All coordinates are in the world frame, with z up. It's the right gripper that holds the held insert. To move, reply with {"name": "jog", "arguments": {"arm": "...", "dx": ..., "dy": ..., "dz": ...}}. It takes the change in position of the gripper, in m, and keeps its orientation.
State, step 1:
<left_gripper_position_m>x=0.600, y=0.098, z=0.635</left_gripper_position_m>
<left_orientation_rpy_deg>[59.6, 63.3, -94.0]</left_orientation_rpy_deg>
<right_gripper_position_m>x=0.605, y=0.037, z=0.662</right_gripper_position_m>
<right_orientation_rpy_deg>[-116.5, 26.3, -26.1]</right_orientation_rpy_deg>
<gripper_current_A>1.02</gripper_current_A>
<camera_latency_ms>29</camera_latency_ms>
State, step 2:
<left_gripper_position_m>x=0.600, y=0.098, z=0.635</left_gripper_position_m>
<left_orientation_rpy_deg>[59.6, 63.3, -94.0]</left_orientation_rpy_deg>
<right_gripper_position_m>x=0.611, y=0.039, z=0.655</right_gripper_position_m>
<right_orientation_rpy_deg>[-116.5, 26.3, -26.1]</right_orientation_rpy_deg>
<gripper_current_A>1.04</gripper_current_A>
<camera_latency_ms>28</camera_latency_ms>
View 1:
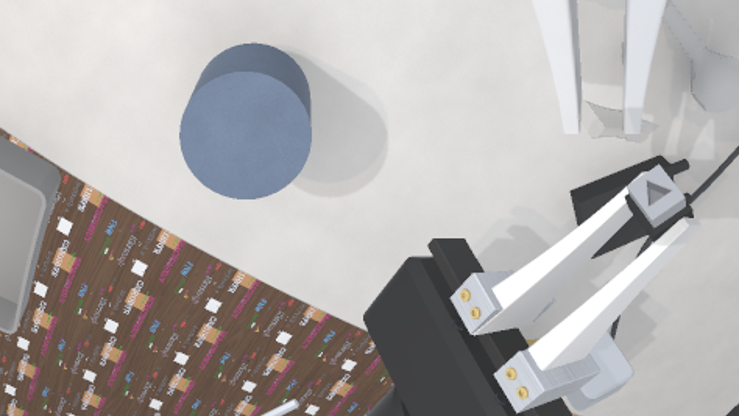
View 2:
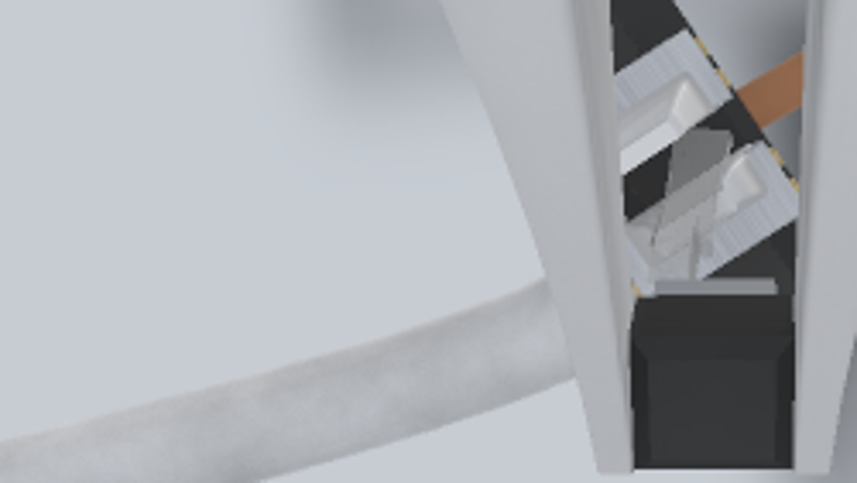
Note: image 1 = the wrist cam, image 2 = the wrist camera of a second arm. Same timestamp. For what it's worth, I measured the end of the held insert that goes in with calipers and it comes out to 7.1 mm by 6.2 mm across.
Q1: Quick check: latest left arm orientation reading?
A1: [59.6, 63.3, -94.0]
